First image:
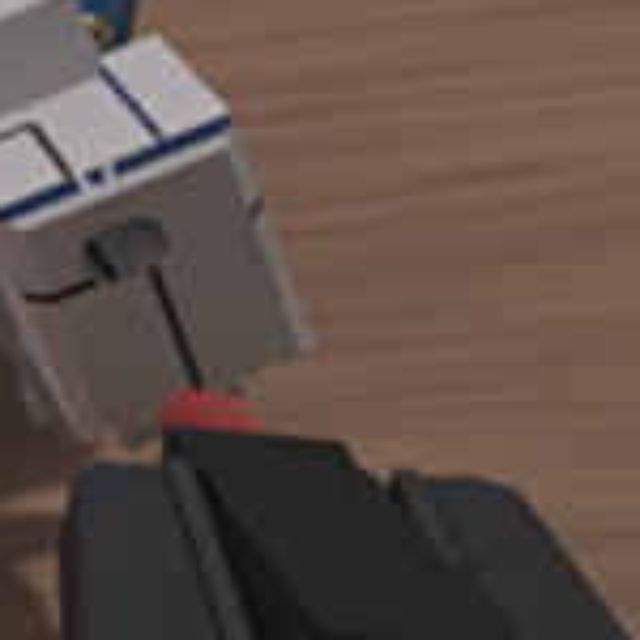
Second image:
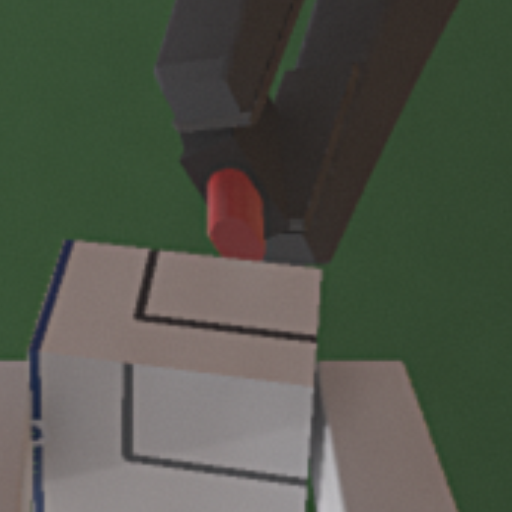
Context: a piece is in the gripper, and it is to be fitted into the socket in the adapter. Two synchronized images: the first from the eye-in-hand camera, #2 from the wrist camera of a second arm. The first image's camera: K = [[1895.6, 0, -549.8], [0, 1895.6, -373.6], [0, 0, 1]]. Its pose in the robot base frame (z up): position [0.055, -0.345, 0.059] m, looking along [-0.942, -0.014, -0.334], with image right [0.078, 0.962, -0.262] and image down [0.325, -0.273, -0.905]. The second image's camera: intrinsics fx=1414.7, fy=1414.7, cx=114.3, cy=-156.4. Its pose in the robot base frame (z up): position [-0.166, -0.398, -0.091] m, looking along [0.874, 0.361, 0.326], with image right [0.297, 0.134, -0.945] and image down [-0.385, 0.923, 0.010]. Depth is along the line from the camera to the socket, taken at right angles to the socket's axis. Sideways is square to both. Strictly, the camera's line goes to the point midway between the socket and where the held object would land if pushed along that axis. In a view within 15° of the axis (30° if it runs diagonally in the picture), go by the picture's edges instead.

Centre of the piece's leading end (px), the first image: [203, 417]
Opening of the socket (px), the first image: [124, 250]
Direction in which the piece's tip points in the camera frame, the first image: [-0.01, -0.10, 1.00]
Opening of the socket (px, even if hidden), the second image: [139, 310]
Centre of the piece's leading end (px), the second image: [236, 243]
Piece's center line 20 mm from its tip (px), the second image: [232, 130]
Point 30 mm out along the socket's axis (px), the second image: [181, 130]
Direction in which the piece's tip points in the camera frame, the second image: [-0.06, 0.37, -0.93]
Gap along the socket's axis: 10.3 mm
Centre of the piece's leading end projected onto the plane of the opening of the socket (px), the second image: [226, 314]
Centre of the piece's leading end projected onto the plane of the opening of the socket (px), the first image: [147, 338]

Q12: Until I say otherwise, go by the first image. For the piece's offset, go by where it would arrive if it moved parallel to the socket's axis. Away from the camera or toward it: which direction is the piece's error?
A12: Away from the camera.

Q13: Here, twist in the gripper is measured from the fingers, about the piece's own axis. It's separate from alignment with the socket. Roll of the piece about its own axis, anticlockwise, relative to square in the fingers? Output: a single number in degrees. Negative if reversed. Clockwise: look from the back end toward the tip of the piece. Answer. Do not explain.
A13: -5.7

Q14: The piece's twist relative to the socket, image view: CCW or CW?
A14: CW

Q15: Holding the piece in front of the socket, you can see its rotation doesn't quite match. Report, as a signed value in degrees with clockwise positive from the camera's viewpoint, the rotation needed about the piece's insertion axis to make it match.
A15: -30.0 degrees

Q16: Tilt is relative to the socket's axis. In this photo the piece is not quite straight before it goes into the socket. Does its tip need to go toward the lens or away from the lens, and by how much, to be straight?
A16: Toward the lens, 6.5°

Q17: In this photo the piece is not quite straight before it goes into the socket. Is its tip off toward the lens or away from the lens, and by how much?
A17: Away from the lens, 6.5°

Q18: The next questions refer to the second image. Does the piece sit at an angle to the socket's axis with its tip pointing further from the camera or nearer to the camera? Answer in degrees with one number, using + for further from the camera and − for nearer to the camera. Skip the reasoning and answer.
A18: -1.7

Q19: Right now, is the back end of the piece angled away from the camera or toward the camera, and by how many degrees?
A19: Away from the camera, 1.7 degrees
